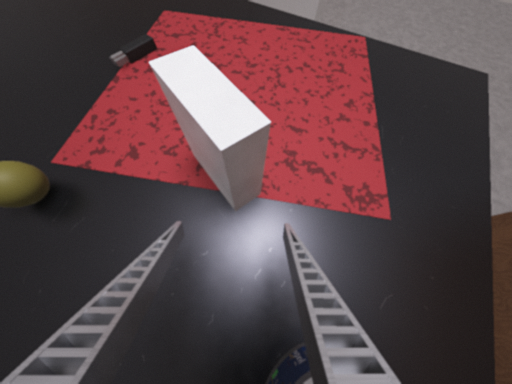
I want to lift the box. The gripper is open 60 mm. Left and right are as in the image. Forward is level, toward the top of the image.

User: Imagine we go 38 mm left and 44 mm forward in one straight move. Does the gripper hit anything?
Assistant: Yes.
